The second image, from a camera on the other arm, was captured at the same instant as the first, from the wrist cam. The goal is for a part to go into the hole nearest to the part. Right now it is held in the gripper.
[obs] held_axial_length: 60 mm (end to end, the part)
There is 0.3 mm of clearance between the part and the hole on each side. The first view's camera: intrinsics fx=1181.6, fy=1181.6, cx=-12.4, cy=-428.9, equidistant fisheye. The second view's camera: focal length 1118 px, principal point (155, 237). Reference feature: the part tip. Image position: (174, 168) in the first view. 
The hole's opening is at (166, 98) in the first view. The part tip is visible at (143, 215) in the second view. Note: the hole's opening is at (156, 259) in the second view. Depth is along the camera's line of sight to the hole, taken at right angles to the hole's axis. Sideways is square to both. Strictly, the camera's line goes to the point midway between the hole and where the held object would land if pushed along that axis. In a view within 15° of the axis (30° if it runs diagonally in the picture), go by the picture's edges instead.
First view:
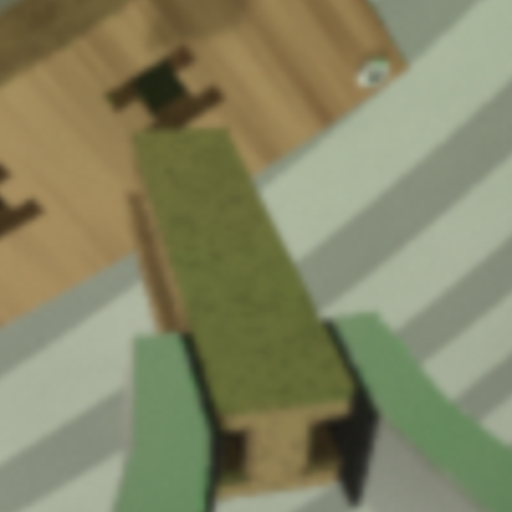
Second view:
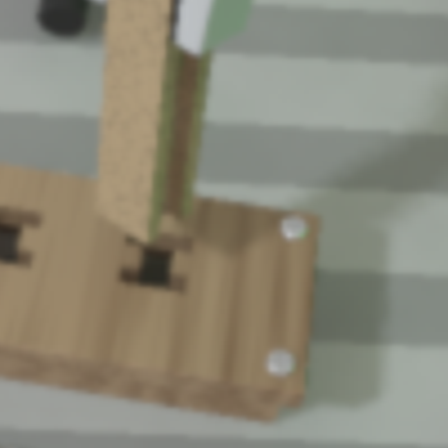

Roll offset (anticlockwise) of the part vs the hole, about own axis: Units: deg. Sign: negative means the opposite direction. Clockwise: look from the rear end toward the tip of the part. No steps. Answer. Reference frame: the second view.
-34
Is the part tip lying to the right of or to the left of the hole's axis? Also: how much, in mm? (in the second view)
4 mm left
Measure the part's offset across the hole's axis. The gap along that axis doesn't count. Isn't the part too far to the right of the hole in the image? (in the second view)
No
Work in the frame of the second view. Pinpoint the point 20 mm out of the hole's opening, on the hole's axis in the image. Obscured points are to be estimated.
(163, 203)
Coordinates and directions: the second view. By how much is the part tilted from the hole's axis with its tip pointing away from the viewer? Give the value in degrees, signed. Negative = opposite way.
-13
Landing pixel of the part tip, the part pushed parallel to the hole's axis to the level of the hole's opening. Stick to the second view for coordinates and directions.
(139, 255)
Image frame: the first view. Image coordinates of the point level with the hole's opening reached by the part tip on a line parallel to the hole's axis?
(144, 109)
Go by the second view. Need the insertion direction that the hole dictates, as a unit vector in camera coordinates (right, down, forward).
[-0.06, 0.56, 0.83]
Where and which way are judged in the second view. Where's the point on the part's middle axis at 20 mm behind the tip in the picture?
(151, 135)
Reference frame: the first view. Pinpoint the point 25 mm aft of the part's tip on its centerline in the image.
(210, 265)
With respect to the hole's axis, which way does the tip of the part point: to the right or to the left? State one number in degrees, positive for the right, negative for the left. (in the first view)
3
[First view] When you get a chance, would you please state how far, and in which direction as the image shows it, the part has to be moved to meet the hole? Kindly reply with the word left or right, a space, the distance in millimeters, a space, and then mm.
right 4 mm
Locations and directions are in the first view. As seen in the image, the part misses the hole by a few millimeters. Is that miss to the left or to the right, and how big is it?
To the left, 4 mm
